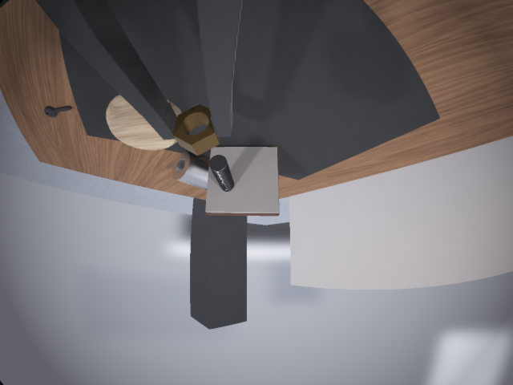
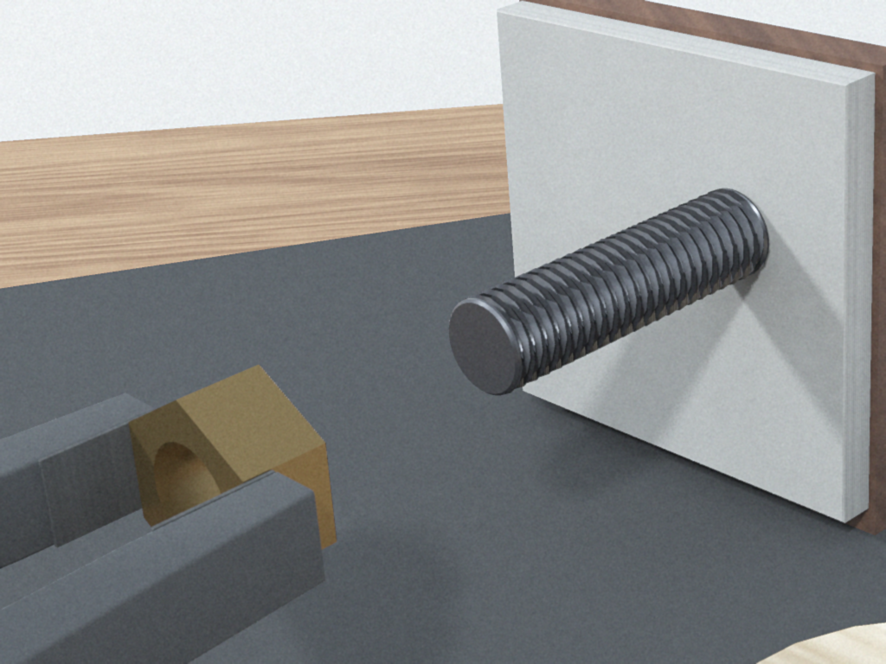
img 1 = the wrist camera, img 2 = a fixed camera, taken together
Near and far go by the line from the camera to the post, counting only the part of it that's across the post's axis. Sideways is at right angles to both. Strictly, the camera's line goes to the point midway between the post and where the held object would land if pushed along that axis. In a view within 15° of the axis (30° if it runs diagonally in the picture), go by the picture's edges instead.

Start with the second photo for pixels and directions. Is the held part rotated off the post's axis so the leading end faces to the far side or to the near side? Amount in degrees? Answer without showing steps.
Far side, 1 degree
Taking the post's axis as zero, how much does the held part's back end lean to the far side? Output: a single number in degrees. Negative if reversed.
-1
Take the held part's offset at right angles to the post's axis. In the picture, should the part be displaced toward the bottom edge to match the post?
No
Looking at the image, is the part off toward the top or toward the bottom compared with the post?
It's off toward the bottom of the image.
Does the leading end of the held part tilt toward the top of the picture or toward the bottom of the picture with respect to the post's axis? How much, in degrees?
0 degrees
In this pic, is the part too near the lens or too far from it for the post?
Too near
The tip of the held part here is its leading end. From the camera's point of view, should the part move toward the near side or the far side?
Toward the far side.
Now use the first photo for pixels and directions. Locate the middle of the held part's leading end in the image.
[200, 135]
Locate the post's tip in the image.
[217, 162]
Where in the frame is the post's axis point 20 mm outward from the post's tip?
[212, 151]
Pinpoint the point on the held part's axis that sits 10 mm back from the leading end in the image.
[196, 126]
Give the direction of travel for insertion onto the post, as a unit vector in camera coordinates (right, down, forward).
[-0.02, 0.28, 0.96]
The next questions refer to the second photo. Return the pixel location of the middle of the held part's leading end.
[272, 462]
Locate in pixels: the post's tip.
[481, 348]
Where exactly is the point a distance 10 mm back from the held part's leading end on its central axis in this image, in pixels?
[213, 490]
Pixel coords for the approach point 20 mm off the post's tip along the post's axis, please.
[379, 395]
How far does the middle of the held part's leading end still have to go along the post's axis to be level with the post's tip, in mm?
42 mm
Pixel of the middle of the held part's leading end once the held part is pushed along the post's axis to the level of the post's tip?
[498, 356]
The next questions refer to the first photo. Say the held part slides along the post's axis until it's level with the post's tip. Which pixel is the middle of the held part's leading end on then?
[213, 162]
